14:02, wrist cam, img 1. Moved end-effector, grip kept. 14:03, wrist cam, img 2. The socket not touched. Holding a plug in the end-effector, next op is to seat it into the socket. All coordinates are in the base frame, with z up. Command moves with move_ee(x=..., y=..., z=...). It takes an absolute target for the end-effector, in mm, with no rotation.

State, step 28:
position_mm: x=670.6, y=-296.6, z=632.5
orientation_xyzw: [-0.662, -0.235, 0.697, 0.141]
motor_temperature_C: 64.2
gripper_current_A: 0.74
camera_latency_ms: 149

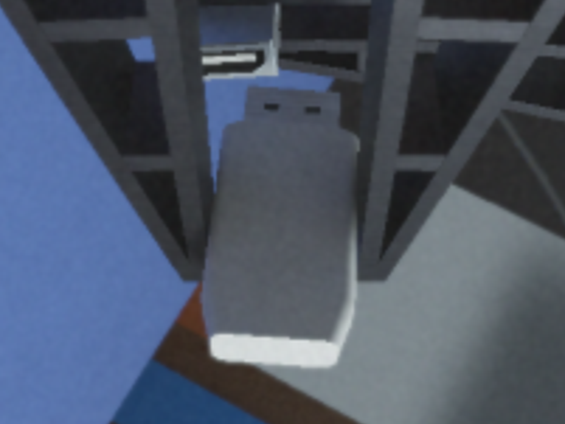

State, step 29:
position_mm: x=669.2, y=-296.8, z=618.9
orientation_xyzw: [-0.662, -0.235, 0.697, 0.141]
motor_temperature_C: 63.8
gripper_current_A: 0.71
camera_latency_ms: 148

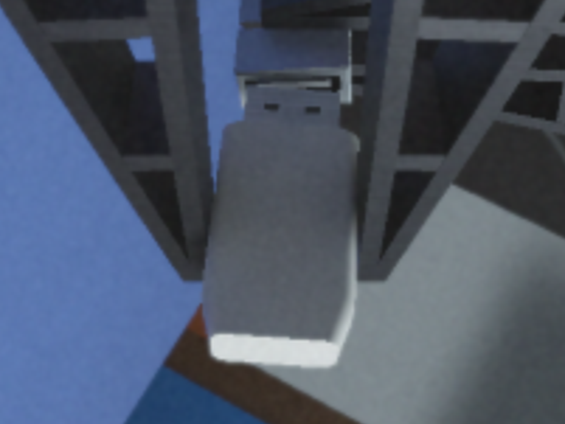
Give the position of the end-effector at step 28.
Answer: x=670.6, y=-296.6, z=632.5
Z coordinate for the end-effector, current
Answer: 618.9 mm
